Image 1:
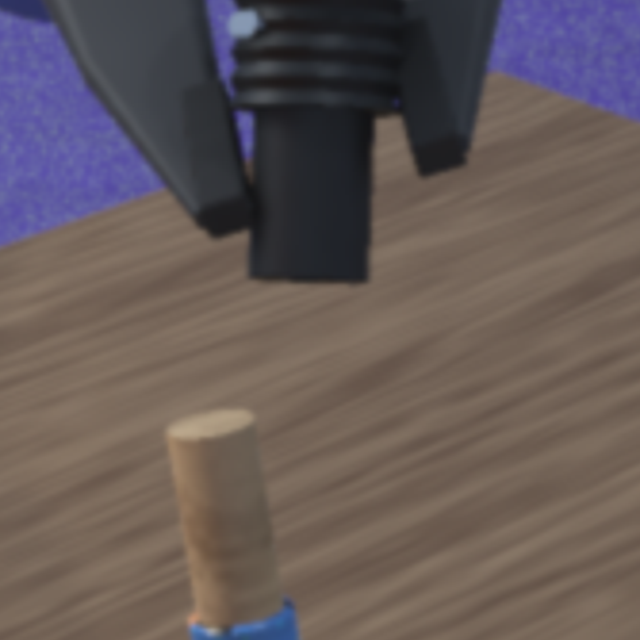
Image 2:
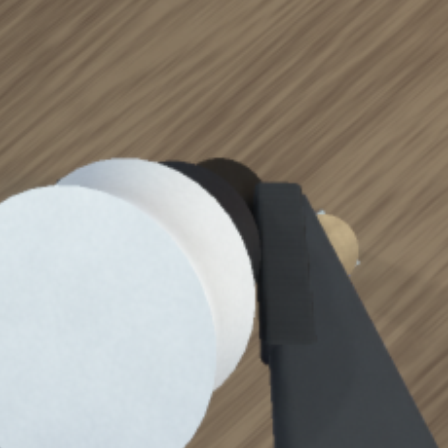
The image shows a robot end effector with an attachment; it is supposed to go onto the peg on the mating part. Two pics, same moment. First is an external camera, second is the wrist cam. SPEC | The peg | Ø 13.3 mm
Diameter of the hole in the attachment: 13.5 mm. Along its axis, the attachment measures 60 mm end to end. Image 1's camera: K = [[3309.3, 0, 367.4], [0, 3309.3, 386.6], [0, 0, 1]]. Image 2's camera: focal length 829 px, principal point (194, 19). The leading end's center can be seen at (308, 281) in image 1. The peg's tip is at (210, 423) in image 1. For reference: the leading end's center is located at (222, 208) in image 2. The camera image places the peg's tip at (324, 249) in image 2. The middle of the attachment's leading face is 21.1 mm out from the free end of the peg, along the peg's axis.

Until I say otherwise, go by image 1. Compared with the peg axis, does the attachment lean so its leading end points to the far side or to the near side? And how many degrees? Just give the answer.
16° to the near side

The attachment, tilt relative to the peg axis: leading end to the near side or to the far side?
near side

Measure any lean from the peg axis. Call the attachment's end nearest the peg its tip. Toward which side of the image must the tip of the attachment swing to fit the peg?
Right

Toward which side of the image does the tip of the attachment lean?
Left

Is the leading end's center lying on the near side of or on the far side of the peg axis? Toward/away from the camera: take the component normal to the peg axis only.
near side

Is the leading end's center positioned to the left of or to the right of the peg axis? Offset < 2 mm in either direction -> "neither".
right

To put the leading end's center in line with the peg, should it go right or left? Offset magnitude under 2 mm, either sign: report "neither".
left
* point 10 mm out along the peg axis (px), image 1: (199, 359)
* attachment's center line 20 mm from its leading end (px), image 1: (313, 144)
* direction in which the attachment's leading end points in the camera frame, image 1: [-0.04, 1.00, 0.00]
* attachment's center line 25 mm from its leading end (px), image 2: (176, 247)
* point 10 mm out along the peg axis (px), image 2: (325, 248)
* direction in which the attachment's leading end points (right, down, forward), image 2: [0.30, -0.01, 0.95]
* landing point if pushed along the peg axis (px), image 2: (232, 214)
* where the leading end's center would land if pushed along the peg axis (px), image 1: (329, 419)
